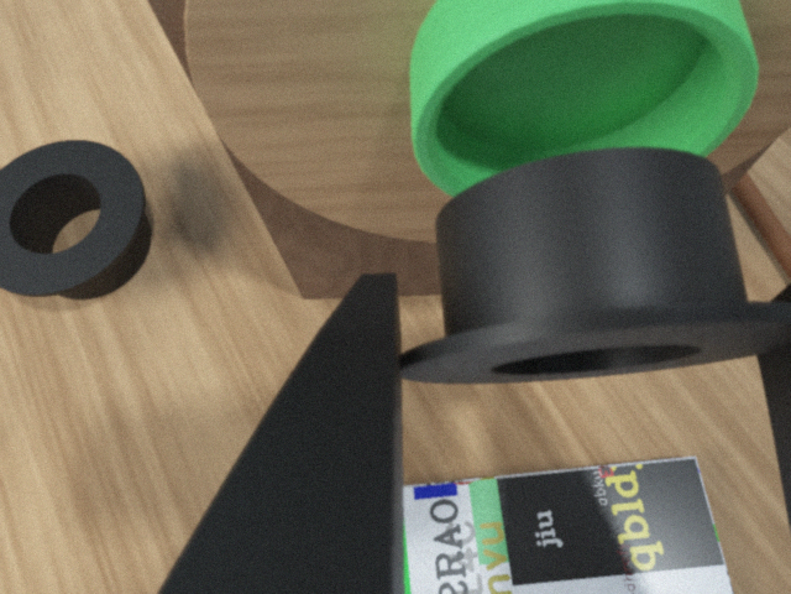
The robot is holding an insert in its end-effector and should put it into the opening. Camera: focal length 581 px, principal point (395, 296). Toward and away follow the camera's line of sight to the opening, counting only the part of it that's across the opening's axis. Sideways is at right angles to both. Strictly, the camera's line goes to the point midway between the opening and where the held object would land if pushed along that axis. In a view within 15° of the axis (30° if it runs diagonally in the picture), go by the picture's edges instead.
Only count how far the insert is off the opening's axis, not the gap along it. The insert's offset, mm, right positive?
-2 mm

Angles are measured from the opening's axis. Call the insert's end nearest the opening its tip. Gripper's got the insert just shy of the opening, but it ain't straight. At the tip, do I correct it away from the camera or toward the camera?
Away

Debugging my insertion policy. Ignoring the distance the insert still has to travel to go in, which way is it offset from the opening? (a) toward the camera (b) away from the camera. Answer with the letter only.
b

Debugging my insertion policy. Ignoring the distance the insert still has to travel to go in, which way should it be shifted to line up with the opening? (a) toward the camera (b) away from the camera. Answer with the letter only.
a

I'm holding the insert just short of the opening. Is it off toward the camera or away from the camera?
It's off away from the camera.
